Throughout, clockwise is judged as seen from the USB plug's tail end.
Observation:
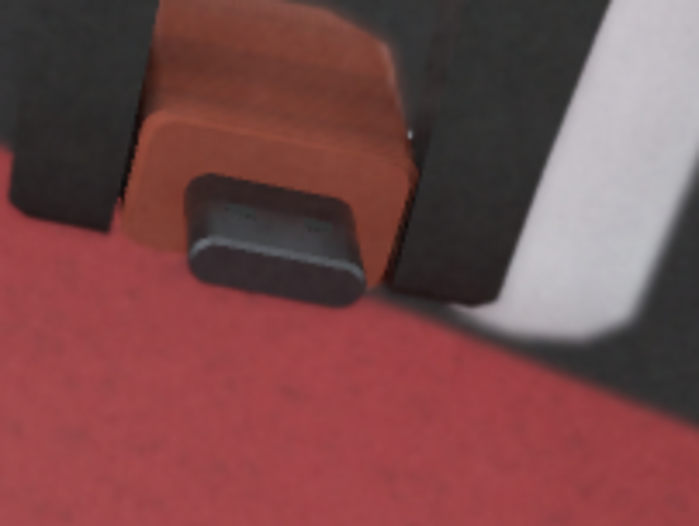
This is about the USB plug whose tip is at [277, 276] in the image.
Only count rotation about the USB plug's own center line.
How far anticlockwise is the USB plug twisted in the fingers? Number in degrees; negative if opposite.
1
